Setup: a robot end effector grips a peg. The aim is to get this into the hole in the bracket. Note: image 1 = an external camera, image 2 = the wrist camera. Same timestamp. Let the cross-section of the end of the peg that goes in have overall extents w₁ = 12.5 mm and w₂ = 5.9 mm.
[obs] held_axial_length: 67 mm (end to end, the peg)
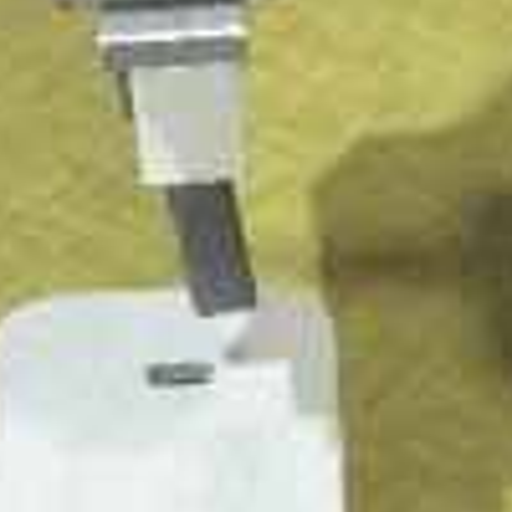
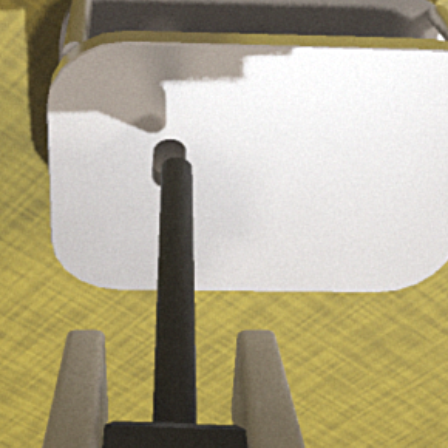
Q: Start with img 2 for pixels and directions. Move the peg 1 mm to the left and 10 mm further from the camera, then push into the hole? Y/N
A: No. Tilt the peg's tail end 4 degrees to the right and 5 degrees nearer to the camera, pivoting on its tip. Roll it 3 degrees clockwise, as seen from its tail end. Then make that move, and push it straight in.
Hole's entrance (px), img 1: [180, 373]
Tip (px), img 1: [226, 304]
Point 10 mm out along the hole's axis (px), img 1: [175, 333]
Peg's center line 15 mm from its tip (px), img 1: [211, 239]
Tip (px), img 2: [176, 180]
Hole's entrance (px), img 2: [168, 164]
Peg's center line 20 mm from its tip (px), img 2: [175, 275]
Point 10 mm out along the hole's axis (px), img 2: [171, 197]
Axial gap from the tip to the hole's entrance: 16 mm
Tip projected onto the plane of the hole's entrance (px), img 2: [172, 125]
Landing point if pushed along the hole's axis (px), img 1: [234, 370]

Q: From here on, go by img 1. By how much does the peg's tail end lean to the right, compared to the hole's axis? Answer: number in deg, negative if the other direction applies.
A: -5

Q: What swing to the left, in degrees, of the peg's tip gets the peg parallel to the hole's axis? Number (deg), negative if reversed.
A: 5
